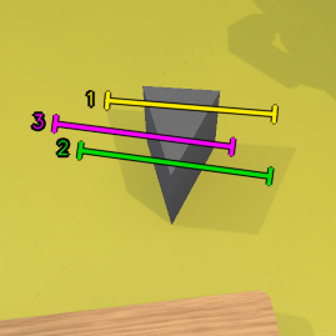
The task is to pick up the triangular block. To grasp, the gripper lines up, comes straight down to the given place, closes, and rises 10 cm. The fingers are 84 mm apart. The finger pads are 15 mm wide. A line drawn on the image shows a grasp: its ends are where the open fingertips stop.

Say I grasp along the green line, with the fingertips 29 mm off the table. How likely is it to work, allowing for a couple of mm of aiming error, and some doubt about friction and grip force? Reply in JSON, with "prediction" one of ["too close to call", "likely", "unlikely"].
{"prediction": "likely"}
